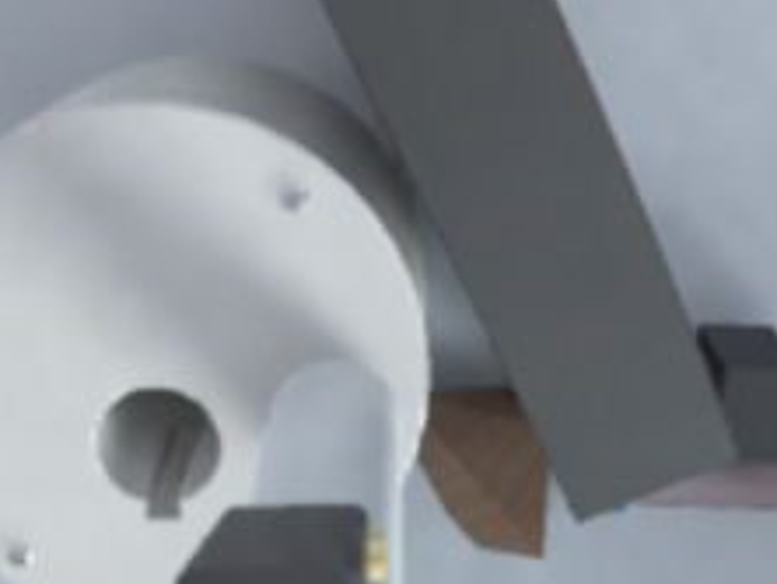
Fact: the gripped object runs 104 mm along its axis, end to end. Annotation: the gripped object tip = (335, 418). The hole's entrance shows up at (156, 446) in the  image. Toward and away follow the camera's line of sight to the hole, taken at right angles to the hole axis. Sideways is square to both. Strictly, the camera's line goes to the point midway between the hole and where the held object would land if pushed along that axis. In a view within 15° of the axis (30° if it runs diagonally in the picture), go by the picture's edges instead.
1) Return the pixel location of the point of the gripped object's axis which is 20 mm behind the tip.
(329, 466)

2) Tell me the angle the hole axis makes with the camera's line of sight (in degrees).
27.0

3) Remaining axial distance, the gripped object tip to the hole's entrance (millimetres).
2.1 mm

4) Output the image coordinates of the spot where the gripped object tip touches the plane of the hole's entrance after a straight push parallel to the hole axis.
(335, 413)

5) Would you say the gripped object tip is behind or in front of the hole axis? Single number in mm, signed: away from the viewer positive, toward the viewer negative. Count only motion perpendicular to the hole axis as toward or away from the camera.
-15.5

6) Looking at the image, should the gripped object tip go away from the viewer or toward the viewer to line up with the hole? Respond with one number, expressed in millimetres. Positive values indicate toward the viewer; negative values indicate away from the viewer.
-15.5

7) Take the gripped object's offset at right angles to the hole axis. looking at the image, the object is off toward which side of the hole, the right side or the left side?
the right side

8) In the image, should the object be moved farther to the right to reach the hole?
No

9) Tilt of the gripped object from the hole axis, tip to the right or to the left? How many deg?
0.2° left

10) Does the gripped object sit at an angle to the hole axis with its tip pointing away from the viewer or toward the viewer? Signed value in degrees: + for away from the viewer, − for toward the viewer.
-0.5

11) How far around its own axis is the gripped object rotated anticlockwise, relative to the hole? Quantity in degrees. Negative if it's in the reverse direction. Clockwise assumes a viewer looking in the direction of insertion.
+1.0

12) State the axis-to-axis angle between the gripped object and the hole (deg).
0.5
